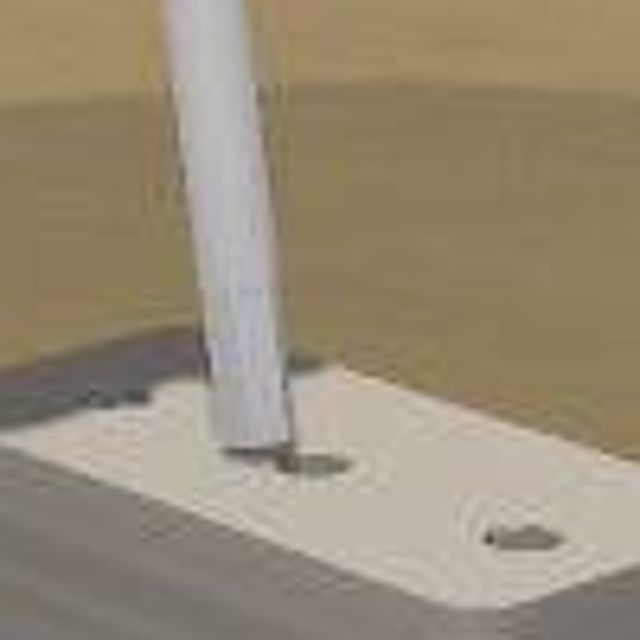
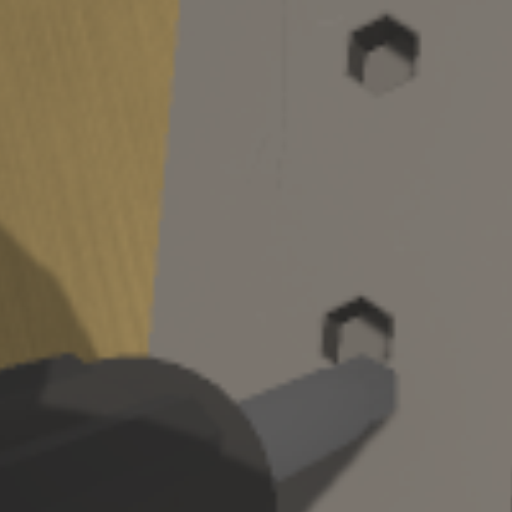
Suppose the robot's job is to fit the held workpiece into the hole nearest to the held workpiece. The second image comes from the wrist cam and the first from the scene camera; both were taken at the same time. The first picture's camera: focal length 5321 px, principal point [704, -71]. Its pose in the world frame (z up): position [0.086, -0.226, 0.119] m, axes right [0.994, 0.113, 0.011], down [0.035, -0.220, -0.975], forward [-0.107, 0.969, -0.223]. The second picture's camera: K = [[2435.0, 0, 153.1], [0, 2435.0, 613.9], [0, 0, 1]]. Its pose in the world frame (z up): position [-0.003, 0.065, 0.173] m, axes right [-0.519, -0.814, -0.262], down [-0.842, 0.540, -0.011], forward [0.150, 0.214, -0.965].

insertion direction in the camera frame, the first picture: [-0.01, 0.97, 0.22]
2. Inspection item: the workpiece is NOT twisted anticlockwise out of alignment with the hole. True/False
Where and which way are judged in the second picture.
False
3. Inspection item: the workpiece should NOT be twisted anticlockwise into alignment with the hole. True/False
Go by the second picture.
True
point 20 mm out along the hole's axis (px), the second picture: [293, 293]
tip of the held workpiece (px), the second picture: [365, 391]
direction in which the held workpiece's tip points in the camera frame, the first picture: [0.12, 0.99, 0.07]
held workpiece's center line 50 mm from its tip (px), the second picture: [141, 498]
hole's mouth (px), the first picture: [313, 463]
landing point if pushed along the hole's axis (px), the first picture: [260, 453]
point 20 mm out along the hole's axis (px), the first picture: [311, 145]
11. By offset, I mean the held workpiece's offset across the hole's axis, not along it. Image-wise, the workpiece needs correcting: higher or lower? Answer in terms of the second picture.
Higher
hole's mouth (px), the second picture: [356, 335]
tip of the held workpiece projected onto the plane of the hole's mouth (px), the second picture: [367, 392]
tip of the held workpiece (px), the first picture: [260, 444]
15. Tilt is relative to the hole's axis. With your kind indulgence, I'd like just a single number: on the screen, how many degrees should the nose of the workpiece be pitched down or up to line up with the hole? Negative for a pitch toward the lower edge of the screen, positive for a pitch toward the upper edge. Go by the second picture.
-11°
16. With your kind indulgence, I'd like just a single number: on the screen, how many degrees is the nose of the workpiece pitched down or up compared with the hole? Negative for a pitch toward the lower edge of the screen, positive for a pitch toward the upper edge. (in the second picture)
+11°
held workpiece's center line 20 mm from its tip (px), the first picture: [218, 121]
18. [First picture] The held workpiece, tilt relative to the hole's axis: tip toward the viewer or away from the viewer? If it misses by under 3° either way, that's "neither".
toward
